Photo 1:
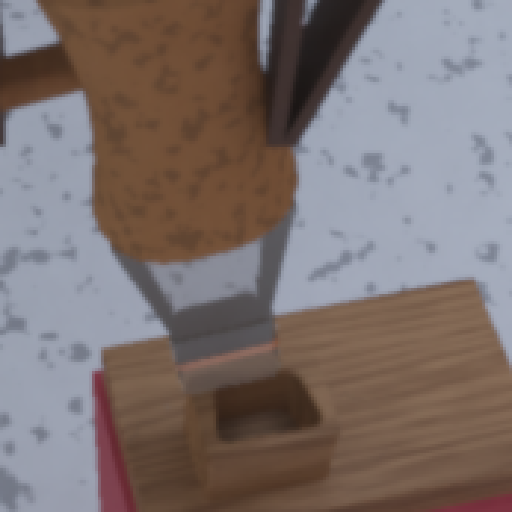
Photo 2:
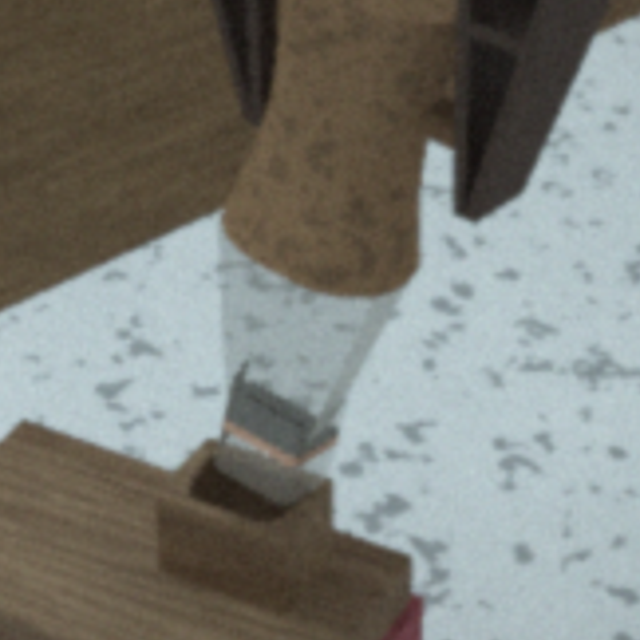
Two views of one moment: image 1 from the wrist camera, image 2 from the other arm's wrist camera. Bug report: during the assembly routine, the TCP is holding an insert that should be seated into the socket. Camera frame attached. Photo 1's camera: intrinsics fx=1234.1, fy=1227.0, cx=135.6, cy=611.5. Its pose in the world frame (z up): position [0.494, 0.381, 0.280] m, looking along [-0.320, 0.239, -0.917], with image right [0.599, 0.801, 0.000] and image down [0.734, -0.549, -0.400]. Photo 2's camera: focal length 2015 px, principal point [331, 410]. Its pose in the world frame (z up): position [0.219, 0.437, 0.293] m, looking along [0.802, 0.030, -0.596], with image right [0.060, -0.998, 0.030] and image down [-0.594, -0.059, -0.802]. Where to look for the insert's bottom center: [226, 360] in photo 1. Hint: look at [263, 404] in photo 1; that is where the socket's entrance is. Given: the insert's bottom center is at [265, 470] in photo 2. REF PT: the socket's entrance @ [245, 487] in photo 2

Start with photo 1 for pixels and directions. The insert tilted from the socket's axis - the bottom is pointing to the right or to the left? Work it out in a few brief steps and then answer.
Bottom at [226, 360]
50 mm back along its center line: [177, 104]
If it were straight, that would be at [259, 79]
The difference has a component of 76.8 px to the left
At about 9.59 px/mm, that's 76.8 / 9.59 = 8.0 mm
Its upper end leans asin(8.0 / 50) = 9° that way, so its bottom points to the right
Answer: Right

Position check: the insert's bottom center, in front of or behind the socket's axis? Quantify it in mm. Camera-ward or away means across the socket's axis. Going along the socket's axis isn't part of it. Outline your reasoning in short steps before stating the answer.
Photo 1: bottom at [226, 360], socket at [263, 404]
Photo 2: bottom at [265, 470], socket at [245, 487]
Let g be the gap along the axis, d the offset away from photo 1's camera, and s the offset to the right in photo 1
s ≈ -6.1 mm
In photo 1 it looks 5.3 mm out along the axis: 0.55 g + 0.83 d + 0.02 s = 5.3
In photo 2 it looks 2.2 mm out along the axis: 0.78 g - 0.4 d + 0.49 s = 2.2
Solving: g = 7.5 mm, d = 1.6 mm
Answer: 1.6 mm behind

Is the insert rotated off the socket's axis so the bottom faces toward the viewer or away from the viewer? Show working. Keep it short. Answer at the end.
Bottom at [226, 360]
50 mm back along its center line: [177, 104]
If it were straight, that would be at [259, 79]
The difference has a component of 27.8 px toward the viewer
At about 7.15 px/mm, that's 27.8 / 7.15 = 3.9 mm
Its upper end leans asin(3.9 / 50) = 4° that way, so its bottom points away from the viewer
Answer: Away

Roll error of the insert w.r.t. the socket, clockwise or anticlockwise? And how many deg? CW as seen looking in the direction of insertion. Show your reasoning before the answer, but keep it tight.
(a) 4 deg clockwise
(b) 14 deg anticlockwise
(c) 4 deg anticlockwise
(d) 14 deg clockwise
Across its bottom, its midline runs from [181, 371] to [272, 349]
Matched to the socket, that would run from [182, 373] to [271, 346]
So it's rolled about 4° clockwise
Answer: a

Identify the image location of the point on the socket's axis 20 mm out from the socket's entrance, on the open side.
[277, 320]

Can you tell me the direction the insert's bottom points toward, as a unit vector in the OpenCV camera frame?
[0.17, 0.35, 0.92]

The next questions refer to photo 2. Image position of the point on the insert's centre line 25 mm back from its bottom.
[302, 318]

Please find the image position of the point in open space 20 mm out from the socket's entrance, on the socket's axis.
[246, 363]

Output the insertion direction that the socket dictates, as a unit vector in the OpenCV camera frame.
[-0.03, 0.80, 0.60]

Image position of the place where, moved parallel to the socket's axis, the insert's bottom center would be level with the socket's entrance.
[265, 515]

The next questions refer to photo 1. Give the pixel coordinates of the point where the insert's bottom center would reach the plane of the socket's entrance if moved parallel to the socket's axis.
[223, 389]

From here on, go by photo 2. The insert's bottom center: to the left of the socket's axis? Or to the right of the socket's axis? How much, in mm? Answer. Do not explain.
2.6 mm right

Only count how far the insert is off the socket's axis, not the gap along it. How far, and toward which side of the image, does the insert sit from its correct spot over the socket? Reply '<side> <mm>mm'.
right 2.6mm

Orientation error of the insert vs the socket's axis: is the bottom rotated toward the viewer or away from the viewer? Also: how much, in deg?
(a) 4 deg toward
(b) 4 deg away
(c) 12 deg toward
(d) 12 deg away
b

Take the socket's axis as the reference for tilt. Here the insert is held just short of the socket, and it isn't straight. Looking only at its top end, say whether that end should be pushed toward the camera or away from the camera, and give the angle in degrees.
Away from the camera, 4°
